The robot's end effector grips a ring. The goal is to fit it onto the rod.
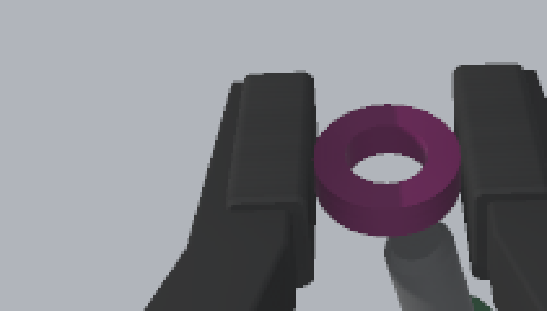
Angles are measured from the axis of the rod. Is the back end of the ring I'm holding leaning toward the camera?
Yes.
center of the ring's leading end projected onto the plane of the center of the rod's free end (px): (405, 236)
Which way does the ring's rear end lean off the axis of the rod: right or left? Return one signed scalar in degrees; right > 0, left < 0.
12
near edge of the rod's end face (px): (422, 258)
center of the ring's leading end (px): (387, 182)
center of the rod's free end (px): (416, 238)
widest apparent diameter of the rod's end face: 52 px
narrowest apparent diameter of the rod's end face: 40 px
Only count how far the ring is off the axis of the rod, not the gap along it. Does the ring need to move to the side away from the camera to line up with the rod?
No
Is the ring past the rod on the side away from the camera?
Yes
